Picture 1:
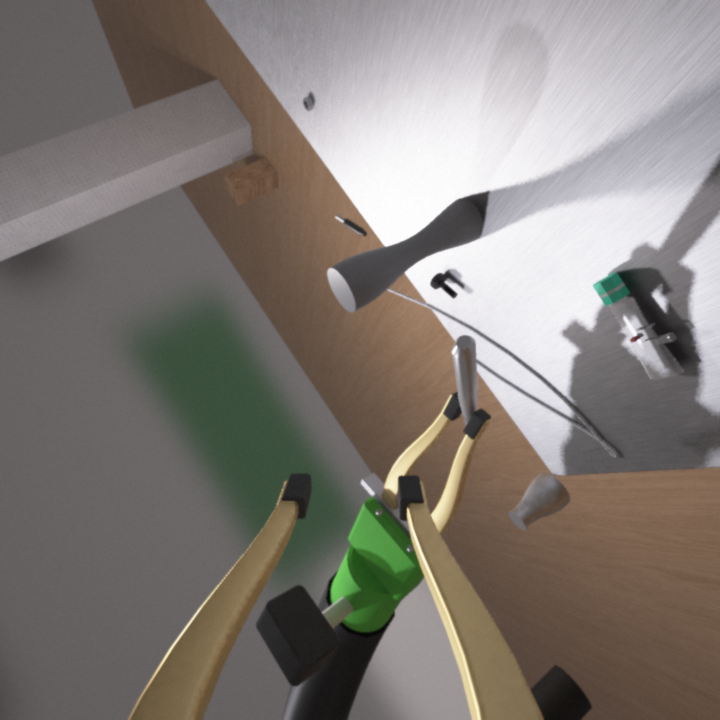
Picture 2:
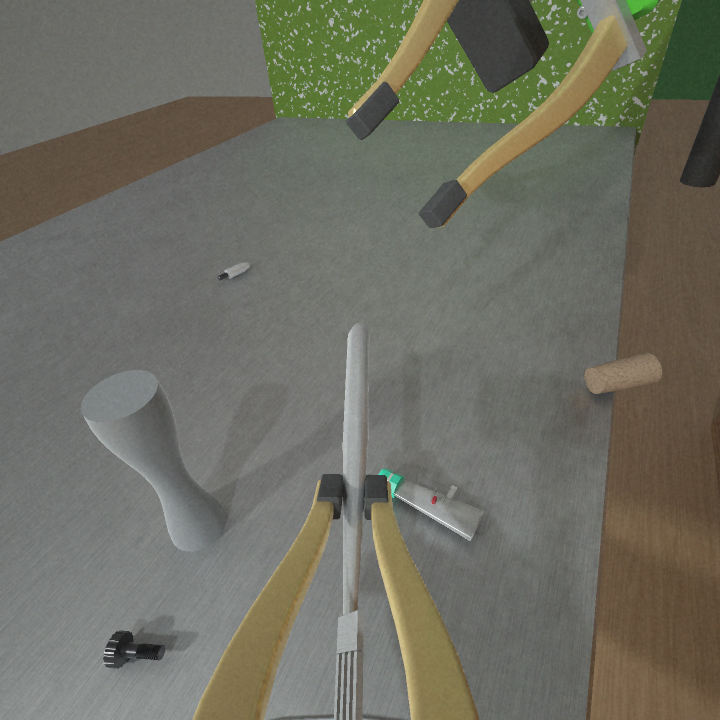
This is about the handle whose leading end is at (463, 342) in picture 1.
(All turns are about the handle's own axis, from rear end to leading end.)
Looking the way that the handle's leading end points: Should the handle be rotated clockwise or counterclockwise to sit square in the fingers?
counterclockwise
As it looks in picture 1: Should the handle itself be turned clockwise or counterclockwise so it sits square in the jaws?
clockwise
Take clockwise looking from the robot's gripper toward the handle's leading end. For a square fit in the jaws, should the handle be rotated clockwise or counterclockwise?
counterclockwise
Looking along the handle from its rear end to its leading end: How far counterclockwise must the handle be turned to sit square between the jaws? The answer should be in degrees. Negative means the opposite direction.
+22
